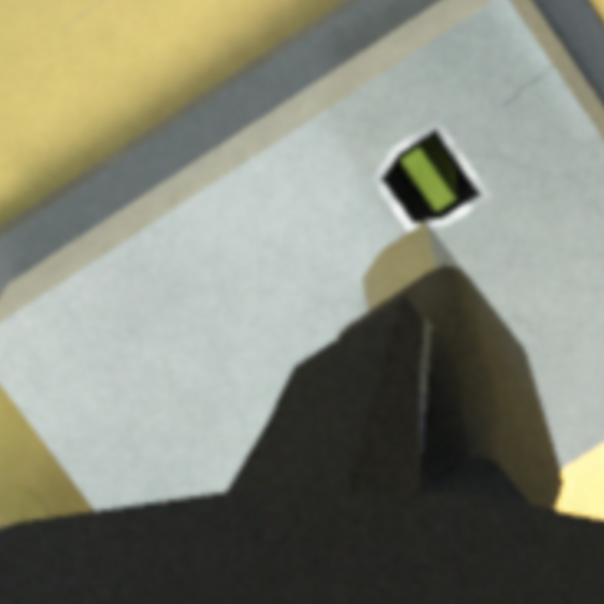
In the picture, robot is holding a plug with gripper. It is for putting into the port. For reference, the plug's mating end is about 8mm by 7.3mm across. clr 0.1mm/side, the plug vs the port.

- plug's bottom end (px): [415, 276]
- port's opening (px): [427, 181]
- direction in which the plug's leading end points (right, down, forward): [-0.14, -0.34, 0.93]
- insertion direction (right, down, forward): [-0.01, -0.18, 0.98]
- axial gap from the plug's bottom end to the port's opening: 33.3 mm
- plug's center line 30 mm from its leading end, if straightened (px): [400, 414]
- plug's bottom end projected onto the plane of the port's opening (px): [427, 166]
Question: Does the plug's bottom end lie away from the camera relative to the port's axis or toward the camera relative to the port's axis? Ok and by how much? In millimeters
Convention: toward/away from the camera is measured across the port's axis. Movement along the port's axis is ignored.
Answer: toward, 1.5 mm
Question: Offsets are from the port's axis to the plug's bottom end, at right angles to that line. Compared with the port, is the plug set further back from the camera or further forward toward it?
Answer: Further forward
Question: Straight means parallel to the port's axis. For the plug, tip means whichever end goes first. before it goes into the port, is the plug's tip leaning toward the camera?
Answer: yes
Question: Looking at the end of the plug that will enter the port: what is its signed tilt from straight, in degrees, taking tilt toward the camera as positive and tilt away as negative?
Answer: 9°
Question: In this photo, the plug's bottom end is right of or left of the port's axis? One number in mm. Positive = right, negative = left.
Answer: -0.2
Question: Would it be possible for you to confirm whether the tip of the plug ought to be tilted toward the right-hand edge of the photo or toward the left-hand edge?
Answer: It ought to be tilted toward the right-hand edge.
